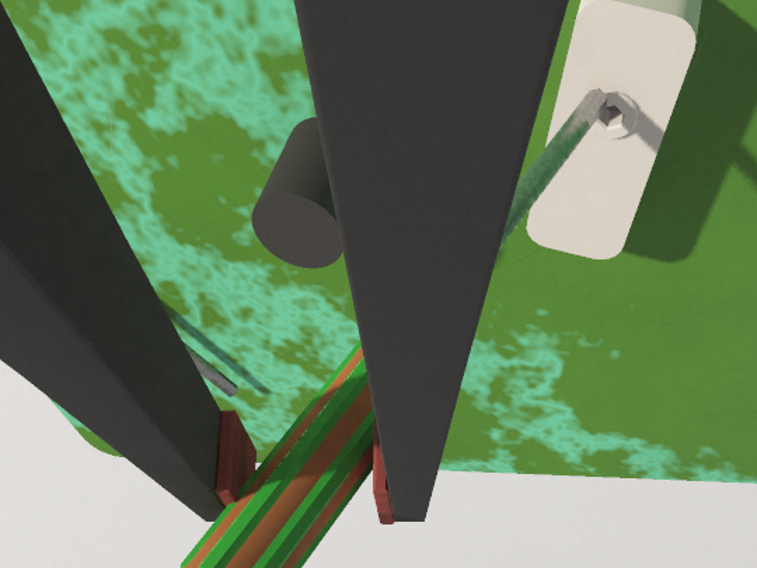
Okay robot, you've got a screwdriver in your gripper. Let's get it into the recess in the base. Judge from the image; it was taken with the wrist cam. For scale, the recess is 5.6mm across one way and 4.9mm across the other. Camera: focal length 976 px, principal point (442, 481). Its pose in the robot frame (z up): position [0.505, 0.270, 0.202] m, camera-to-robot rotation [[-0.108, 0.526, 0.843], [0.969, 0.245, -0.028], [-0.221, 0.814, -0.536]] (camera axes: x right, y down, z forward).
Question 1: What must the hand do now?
Tilt the screwdriver's tail end 17 degrees right, pivoting on its leading end. Roll it 6 degrees clockwise, as seen from its tail end. Move the screwdriver 3.4 mm right and 5.5 mm to the far side. Then guide it straight in.
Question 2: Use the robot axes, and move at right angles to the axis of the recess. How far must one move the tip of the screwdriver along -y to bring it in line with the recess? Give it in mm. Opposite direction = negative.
-3.8
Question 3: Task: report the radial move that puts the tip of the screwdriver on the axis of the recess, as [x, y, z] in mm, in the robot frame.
[5.3, 3.8, 0.0]
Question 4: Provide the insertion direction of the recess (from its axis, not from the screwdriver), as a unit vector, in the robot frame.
[0.00, 0.00, -1.00]
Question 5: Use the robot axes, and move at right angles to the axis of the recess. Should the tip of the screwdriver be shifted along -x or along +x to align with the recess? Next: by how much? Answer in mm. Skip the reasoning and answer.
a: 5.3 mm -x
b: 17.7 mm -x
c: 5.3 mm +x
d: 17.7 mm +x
c
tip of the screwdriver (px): (598, 98)
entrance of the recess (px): (610, 117)
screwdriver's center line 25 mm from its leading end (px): (546, 166)
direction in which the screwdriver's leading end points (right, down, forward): [0.49, -0.73, 0.47]
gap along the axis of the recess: 2.0 mm
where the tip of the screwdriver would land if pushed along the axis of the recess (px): (599, 92)
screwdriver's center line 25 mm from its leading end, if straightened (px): (581, 174)
